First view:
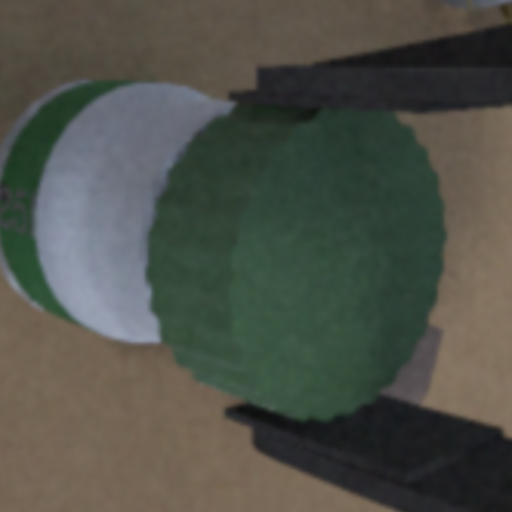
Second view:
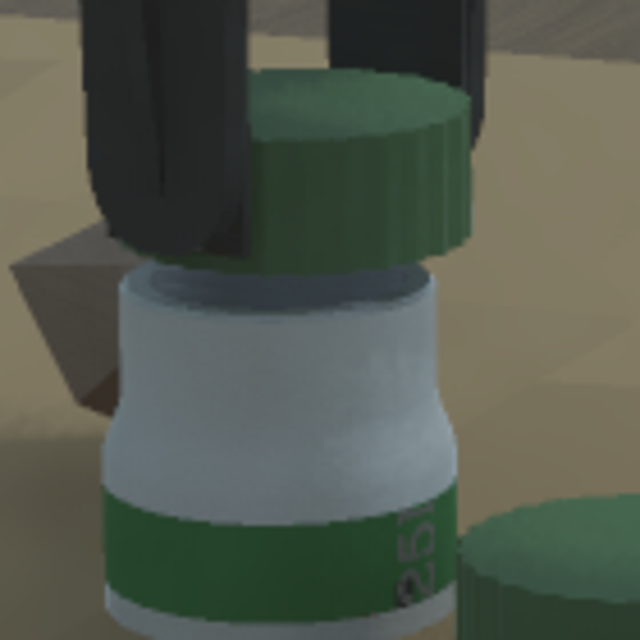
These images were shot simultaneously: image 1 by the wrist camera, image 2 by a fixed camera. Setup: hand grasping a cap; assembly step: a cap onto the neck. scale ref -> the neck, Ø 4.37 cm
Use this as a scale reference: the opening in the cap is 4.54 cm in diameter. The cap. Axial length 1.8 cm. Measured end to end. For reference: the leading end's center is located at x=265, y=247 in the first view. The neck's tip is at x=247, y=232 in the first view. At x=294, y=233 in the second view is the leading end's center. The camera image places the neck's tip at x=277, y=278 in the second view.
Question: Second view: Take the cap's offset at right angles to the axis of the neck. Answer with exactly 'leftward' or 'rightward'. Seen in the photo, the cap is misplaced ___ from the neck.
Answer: rightward
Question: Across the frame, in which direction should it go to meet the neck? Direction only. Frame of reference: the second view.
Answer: left
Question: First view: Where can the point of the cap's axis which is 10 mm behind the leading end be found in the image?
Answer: x=310, y=256
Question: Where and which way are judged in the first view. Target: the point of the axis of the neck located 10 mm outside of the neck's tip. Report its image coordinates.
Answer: x=290, y=241
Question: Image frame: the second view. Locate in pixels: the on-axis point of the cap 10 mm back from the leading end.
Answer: x=293, y=161
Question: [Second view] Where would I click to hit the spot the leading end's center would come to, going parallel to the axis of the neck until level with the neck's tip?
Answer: x=294, y=278
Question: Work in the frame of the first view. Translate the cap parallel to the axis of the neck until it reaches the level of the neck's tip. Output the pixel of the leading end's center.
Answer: x=239, y=242
